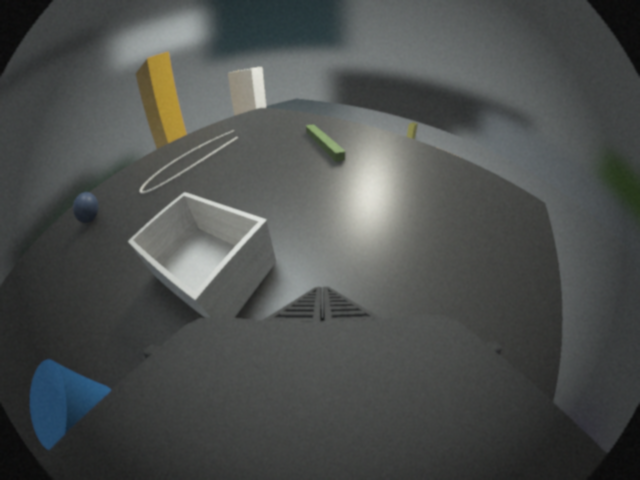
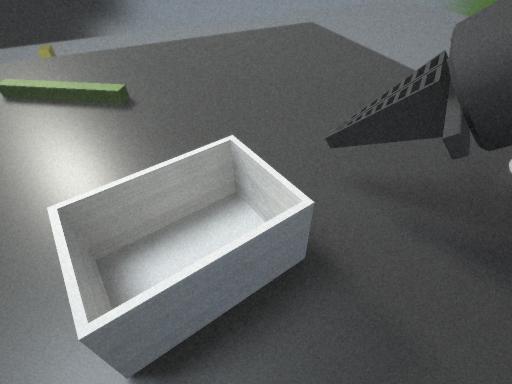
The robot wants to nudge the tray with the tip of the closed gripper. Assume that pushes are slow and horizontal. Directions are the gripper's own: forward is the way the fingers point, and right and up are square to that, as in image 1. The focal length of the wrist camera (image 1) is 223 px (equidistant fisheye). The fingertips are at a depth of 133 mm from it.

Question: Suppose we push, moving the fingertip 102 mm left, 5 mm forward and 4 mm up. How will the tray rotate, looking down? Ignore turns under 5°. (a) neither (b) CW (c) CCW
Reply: b

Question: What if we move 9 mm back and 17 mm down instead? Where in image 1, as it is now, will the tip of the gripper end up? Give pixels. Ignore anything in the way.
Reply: (322, 324)

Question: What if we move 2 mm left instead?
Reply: (319, 293)

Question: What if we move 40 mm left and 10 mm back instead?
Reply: (252, 298)

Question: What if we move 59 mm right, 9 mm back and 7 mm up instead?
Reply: (420, 283)

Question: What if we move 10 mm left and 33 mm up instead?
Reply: (303, 239)
